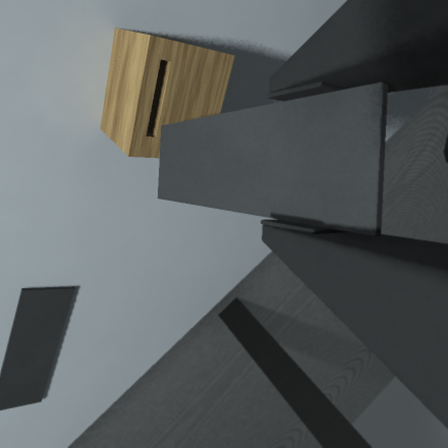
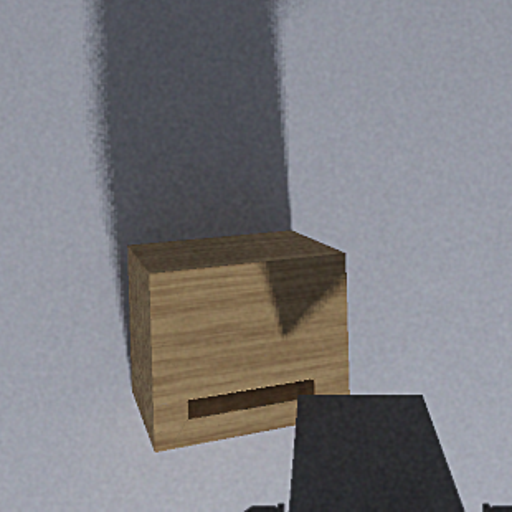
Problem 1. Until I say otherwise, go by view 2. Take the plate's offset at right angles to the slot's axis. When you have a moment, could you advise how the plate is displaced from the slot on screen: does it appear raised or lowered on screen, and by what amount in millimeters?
Raised, 1.2 mm
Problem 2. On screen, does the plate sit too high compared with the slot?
Yes
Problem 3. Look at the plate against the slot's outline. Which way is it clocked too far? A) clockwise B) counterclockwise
A
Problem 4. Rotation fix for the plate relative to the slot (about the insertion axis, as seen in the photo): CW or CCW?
CCW
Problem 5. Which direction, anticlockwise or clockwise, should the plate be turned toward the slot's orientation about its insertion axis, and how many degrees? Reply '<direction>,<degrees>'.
anticlockwise,2
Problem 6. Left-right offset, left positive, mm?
-22.9 mm
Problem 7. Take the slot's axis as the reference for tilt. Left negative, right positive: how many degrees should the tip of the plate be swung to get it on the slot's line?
-21°
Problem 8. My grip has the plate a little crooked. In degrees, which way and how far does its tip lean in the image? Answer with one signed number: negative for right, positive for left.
-21°
